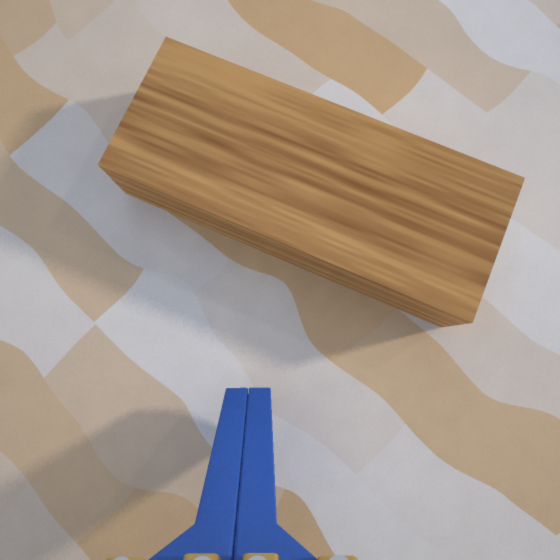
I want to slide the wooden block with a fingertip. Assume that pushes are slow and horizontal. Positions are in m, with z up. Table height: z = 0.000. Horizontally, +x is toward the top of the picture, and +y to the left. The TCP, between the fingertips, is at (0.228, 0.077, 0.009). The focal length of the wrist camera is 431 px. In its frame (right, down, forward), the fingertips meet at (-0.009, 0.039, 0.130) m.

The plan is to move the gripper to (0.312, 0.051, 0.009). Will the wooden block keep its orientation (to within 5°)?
No.
